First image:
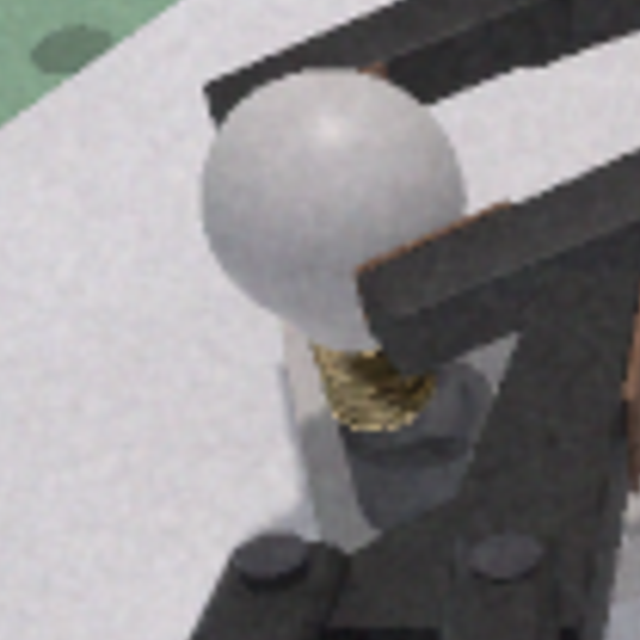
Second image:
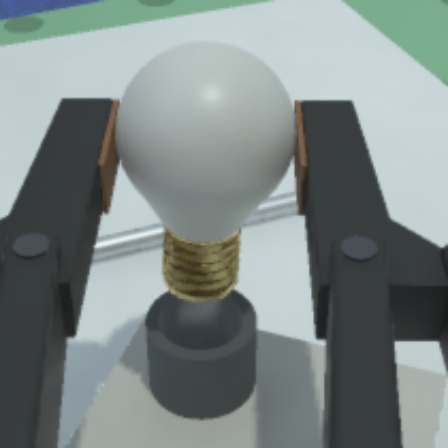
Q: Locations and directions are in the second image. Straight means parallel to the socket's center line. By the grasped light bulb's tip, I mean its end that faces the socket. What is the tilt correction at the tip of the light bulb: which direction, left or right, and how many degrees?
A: Right, 2.7°
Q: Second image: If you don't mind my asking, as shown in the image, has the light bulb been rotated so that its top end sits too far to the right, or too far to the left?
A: Its top end sits 2.7° too far to the right.
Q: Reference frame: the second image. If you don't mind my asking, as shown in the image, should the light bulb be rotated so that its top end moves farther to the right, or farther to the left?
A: Its top end should move 2.7° farther to the left.
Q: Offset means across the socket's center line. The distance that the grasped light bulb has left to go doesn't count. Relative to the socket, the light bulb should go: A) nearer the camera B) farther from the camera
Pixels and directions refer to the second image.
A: A
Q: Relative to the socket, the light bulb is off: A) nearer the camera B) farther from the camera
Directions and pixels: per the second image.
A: B
